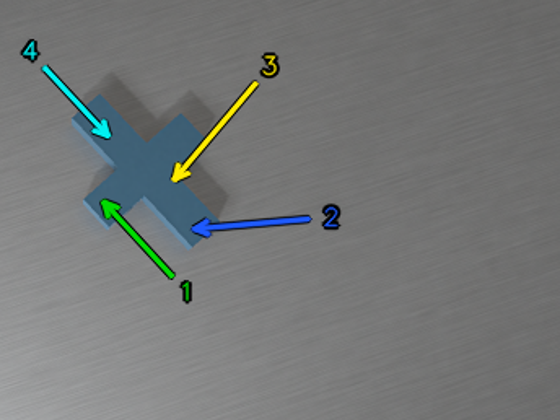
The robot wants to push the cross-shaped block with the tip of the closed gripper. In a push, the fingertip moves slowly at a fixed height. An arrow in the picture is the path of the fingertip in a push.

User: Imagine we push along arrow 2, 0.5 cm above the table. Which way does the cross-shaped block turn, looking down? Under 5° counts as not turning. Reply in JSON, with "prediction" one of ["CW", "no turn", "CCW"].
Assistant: {"prediction": "CW"}
